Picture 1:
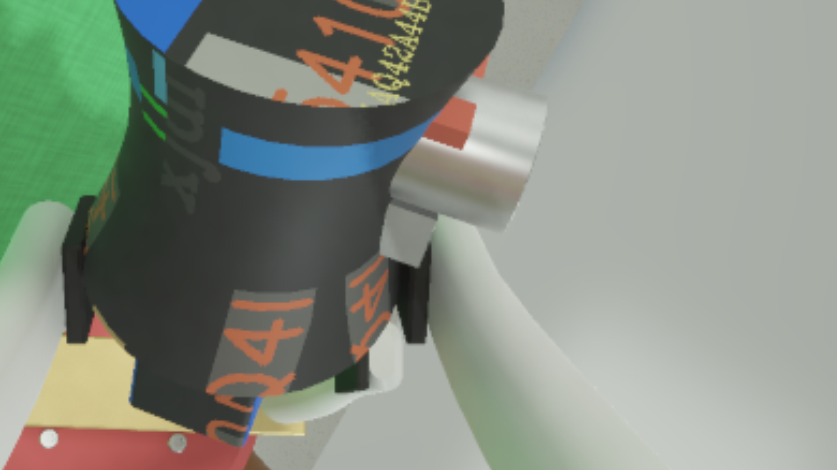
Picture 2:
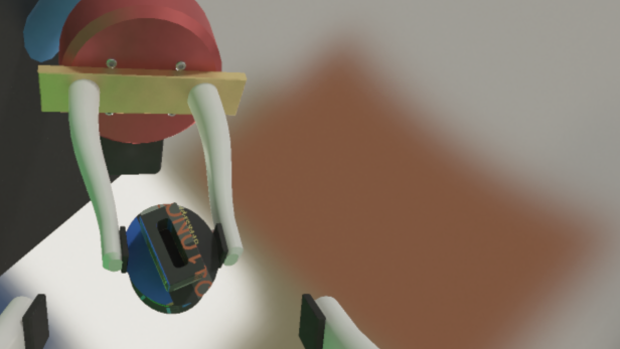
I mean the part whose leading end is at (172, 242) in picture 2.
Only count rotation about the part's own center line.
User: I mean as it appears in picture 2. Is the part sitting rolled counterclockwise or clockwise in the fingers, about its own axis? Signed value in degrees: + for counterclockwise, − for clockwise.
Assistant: 18
